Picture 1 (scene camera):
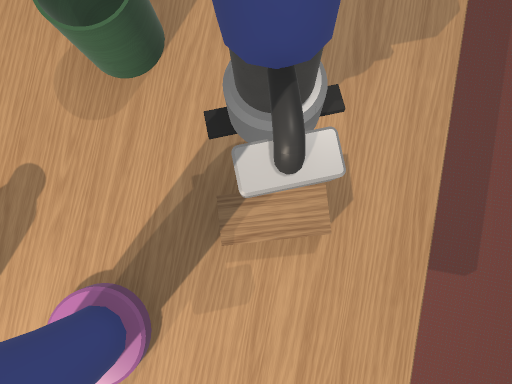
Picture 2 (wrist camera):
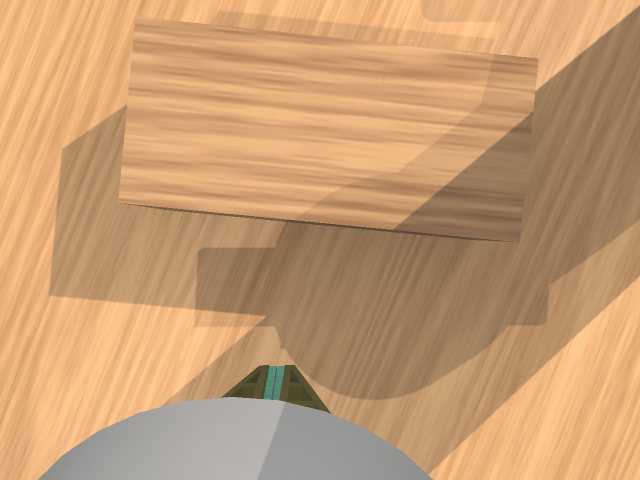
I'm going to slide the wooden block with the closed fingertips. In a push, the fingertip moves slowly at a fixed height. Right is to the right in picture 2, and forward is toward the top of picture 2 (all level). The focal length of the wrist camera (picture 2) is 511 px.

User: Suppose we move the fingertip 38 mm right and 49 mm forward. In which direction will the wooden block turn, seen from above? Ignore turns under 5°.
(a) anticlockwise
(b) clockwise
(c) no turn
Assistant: a

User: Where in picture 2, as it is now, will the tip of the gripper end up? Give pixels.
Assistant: (414, 197)

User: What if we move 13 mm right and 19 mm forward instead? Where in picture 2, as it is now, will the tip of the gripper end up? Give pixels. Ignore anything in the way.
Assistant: (324, 304)
